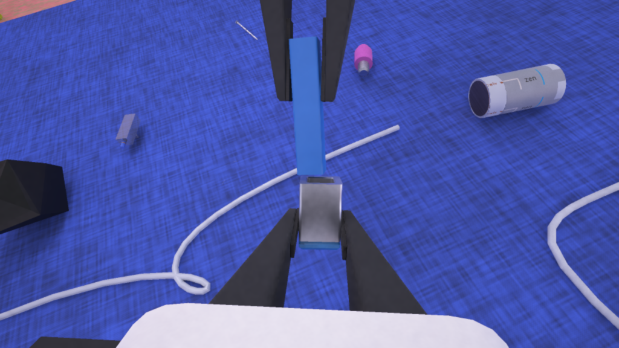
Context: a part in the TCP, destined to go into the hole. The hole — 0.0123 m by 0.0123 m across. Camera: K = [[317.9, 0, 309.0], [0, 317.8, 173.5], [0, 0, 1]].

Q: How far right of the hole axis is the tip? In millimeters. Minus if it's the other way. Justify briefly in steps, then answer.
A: Tip at [312, 172], hole at [320, 179]
Gap along the axis ≈ 3.1 mm
Pushed straight in, it lands at [311, 178]
Its miss has a component of 8.7 px left
Scale that way ≈ 2.16 px/mm
Offset = 8.7 / 2.16 = 4.0 mm
=> -4.0
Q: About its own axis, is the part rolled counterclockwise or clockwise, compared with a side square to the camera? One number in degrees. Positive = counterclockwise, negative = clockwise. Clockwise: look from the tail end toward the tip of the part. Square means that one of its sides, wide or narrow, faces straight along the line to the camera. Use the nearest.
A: -10
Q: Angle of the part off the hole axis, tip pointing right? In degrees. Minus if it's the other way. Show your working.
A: Tip at [312, 172]
50 mm back along its center line: [305, 59]
If it were straight, that would be at [314, 59]
The difference has a component of 8.6 px left
At about 2.3 px/mm, that's 8.6 / 2.3 = 3.7 mm
Its tail end leans asin(3.7 / 50) = 4° that way, so its tip points right
=> +4
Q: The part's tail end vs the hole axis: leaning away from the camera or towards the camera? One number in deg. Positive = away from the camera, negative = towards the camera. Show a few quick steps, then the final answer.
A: If it were straight, the part would be seen about 80° from end-on
It's seen about 80° from end-on
Its tail end leans 80 - 80 = 0°
=> 0
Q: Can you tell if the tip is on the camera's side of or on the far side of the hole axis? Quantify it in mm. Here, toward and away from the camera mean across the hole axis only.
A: Hard to tell from this view: somewhere between 5.0 mm to the camera's side and 5.0 mm to the far side. A closer look or another angle would help.
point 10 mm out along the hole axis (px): [321, 158]
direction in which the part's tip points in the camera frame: [0.05, 0.98, 0.18]
